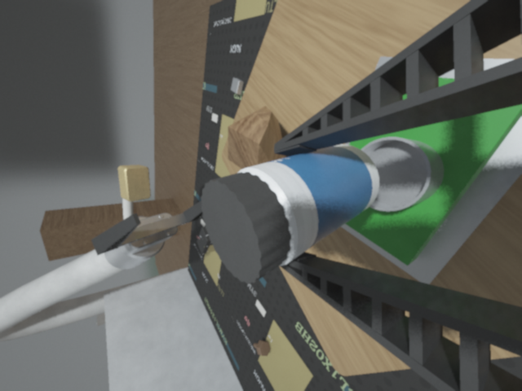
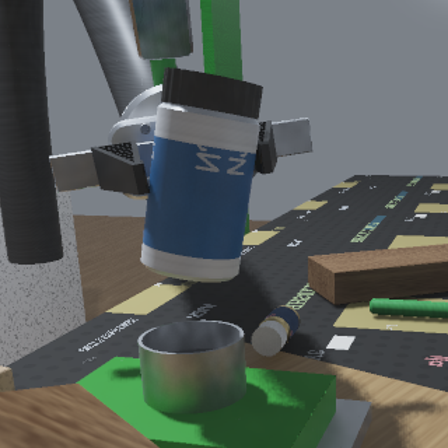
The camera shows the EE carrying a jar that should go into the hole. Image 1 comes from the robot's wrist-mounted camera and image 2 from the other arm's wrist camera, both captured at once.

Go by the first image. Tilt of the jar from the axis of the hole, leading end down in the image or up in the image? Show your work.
Leading end at (343, 179)
50 mm back along its center line: (278, 209)
If it were straight, that would be at (274, 185)
The difference has a component of 23.7 px down in the image
At about 2.47 px/mm, that's 23.7 / 2.47 = 9.6 mm
Its tail end leans asin(9.6 / 50) = 11° that way, so its leading end points up in the image
So: up

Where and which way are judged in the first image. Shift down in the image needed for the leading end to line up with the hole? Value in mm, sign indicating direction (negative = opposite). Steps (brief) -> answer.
Leading end at (343, 179), hole at (384, 174)
Gap along the axis ≈ 30.4 mm
Pushed straight in, it lands at (369, 177)
Its miss has a component of 1.1 px down in the image
Scale that way ≈ 1.62 px/mm
Offset = 1.1 / 1.62 = 0.7 mm
So: -0.7

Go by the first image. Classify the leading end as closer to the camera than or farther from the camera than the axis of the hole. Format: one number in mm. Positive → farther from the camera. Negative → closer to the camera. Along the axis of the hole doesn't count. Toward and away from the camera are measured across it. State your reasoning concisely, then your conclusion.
The first image: leading end at (343, 179), hole at (384, 174)
The second image: leading end at (189, 270), hole at (191, 336)
Let g be the gap along the axis, d the offset away from the first image's camera, and s the offset downward in the first image
s ≈ 0.6 mm
In the first image it looks 19.4 mm out along the axis: 0.37 g + 0.93 d - 0.01 s = 19.4
In the second image it looks 26.1 mm out along the axis: 0.95 g - 0.32 d + 0.02 s = 26.1
Solving: g = 30.4 mm, d = 8.8 mm
So: 8.8
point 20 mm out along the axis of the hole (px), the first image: (368, 176)
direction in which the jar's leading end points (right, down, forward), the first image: [0.76, -0.29, 0.58]
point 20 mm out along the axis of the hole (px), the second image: (188, 290)
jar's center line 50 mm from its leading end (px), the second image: (206, 143)
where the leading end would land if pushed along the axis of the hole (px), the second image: (194, 342)
